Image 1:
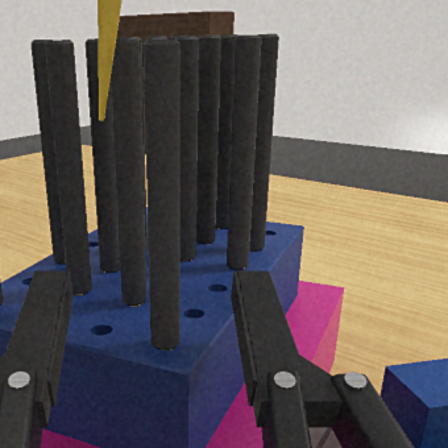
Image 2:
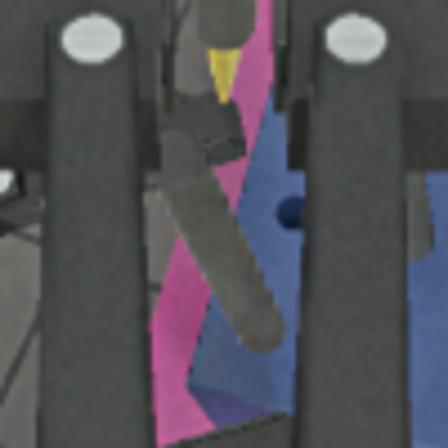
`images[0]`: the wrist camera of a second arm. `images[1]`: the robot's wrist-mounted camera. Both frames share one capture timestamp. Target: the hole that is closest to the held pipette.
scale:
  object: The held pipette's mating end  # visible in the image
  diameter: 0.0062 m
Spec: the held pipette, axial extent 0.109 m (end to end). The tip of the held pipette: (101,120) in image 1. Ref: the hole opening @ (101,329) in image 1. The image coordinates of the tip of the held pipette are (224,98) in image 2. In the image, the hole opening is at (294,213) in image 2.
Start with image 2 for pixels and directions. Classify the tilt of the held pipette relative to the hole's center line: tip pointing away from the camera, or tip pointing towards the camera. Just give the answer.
away

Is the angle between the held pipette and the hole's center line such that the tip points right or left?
left

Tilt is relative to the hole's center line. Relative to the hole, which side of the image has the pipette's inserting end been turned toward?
Left

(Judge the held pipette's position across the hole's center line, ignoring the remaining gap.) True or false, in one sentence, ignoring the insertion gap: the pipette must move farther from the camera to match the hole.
True, it must move farther from the camera.
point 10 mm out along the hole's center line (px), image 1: (99,300)
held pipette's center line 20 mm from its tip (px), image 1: (107,33)
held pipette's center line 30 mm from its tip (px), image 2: (224,22)
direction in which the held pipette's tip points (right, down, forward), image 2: [0.00, 0.48, 0.88]
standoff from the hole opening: 61.2 mm
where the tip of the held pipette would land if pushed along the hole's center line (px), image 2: (282,238)
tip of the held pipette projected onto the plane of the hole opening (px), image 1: (114,334)

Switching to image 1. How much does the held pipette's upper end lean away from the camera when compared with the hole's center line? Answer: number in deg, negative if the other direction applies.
8

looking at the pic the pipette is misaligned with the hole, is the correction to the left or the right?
to the left

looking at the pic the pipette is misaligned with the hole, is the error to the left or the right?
to the right
